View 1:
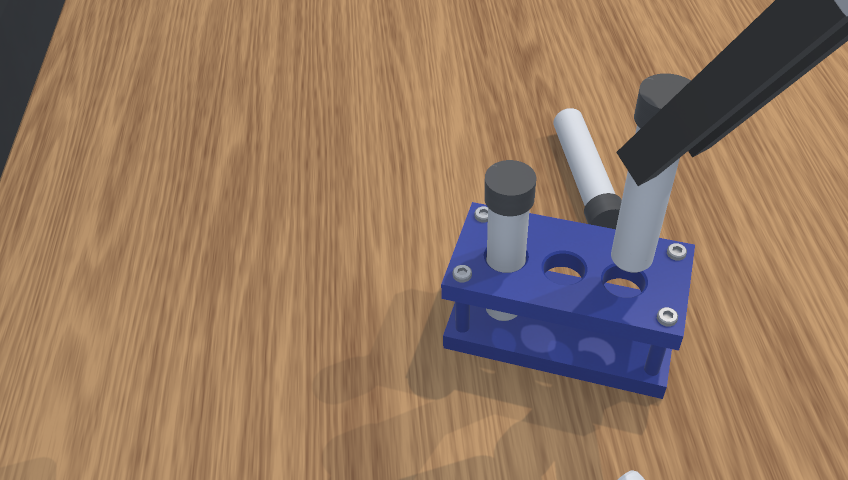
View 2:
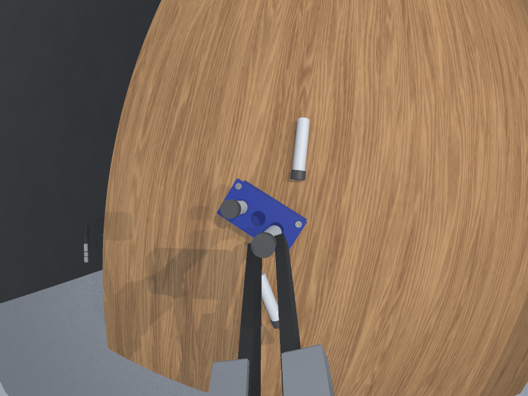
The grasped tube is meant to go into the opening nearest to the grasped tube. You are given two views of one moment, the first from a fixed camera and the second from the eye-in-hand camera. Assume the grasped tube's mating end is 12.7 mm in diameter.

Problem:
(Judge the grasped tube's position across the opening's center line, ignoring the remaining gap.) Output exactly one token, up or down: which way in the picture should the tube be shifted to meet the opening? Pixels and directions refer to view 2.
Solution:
up
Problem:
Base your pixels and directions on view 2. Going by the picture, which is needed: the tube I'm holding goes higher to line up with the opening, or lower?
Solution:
higher
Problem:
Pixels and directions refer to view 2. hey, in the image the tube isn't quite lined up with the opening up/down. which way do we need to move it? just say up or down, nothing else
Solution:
up
